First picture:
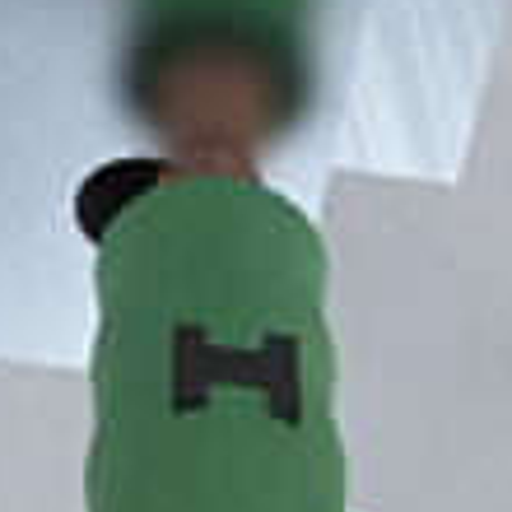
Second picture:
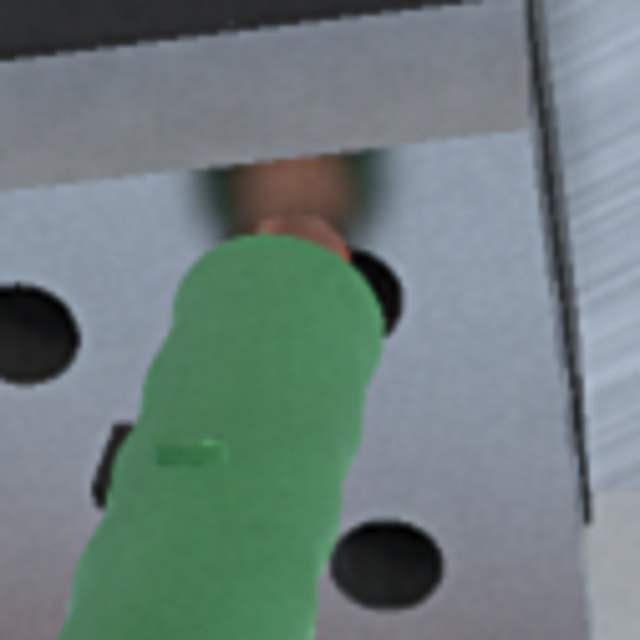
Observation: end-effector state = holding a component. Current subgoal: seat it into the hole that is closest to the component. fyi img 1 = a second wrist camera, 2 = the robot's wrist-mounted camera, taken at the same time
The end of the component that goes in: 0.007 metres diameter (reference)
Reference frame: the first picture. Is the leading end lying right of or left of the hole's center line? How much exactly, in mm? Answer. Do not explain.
right, 4.3 mm
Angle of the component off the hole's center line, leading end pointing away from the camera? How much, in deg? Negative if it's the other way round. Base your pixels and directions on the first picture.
6
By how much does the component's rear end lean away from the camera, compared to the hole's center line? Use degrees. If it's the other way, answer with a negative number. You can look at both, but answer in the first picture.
-6
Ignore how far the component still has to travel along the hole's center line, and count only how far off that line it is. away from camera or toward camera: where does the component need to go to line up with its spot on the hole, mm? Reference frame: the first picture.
away from camera, 1.9 mm
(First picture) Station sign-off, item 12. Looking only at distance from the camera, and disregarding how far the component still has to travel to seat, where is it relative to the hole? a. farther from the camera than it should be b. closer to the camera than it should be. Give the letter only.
b
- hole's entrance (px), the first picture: (140, 209)
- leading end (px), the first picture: (209, 193)
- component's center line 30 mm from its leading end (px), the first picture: (216, 496)
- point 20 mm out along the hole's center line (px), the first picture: (125, 427)
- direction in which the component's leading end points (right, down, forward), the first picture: [-0.06, -0.48, 0.87]
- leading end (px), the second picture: (299, 256)
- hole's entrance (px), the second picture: (342, 300)
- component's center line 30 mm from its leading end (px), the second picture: (220, 516)
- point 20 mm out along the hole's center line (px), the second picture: (331, 468)
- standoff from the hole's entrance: 0.5 mm
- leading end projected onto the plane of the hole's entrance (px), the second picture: (299, 252)
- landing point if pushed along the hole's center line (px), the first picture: (209, 188)
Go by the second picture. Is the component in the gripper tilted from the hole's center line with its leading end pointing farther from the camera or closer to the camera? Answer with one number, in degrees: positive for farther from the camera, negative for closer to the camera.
-1
